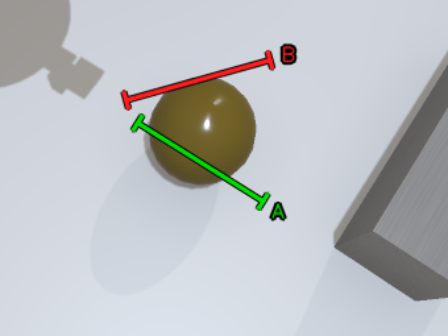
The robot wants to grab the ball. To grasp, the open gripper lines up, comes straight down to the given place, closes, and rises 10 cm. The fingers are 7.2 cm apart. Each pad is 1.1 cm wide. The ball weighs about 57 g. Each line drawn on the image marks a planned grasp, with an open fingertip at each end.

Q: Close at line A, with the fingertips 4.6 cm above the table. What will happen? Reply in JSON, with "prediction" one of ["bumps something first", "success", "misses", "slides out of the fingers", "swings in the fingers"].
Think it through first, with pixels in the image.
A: Open fingertips: (137, 122) and (263, 201)
Way in: clear.
The fingers overlap it by 0.5 cm from their tips.
They meet a corner or a slope.
That's too steep for friction to hold.
Answer: {"prediction": "slides out of the fingers"}
